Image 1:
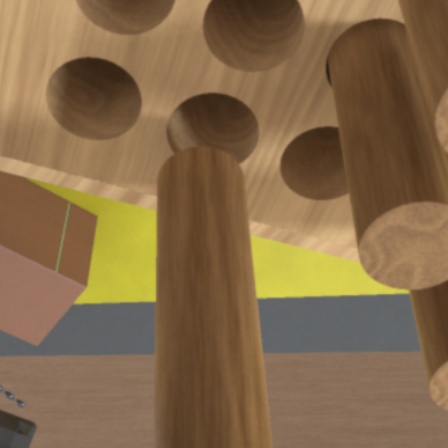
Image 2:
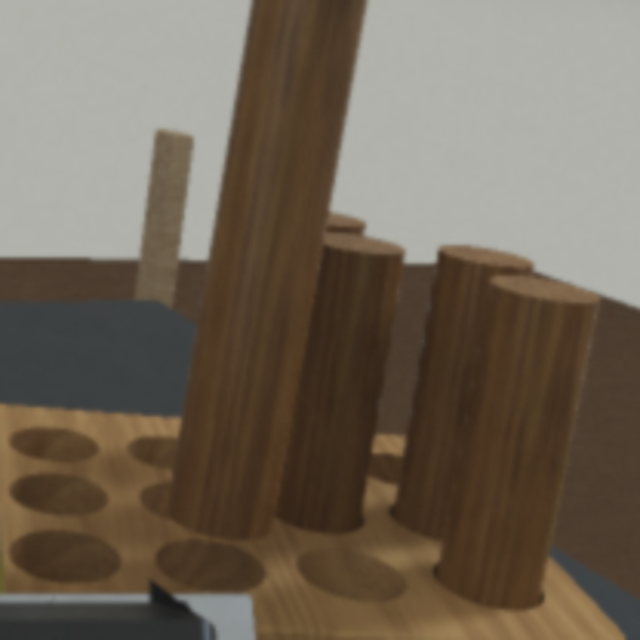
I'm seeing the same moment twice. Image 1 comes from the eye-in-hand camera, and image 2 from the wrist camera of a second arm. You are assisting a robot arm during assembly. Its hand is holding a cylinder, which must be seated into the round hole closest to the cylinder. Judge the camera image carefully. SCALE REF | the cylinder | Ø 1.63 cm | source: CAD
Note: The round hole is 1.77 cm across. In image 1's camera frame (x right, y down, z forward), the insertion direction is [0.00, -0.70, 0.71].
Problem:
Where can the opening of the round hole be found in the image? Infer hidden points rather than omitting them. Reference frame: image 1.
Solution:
(212, 133)
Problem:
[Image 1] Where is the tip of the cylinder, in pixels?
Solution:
(200, 183)
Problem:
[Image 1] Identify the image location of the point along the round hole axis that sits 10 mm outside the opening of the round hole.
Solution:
(212, 164)
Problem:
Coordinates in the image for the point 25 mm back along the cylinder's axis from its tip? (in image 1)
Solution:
(205, 273)
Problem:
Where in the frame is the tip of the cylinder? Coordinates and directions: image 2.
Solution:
(218, 517)
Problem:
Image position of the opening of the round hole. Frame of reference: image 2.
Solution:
(210, 565)
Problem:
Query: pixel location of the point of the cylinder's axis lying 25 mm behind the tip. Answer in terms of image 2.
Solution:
(246, 361)
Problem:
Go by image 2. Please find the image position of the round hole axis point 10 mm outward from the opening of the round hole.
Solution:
(218, 506)
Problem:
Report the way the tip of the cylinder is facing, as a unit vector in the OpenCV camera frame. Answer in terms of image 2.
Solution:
[-0.15, 0.98, 0.15]
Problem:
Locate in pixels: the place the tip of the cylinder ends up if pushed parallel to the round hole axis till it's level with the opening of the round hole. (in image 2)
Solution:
(210, 578)
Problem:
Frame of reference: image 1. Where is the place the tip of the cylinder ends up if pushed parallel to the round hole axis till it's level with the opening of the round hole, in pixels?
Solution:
(201, 151)
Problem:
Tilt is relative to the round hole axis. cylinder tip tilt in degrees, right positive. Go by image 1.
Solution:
-3
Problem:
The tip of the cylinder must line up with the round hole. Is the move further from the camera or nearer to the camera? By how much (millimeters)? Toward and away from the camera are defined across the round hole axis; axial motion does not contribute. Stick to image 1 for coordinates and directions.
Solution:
4.1 mm nearer
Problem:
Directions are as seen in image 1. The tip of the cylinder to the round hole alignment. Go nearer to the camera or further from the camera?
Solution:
Nearer
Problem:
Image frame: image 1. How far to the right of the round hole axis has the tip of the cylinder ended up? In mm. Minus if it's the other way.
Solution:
-2.0
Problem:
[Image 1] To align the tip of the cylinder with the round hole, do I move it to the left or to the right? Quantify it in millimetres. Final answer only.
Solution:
2.0 mm right
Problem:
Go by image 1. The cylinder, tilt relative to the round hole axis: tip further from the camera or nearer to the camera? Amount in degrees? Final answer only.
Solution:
1° further
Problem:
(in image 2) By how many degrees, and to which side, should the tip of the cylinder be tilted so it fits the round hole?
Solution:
2° to the right
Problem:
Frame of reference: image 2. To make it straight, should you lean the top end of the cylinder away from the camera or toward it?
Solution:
toward
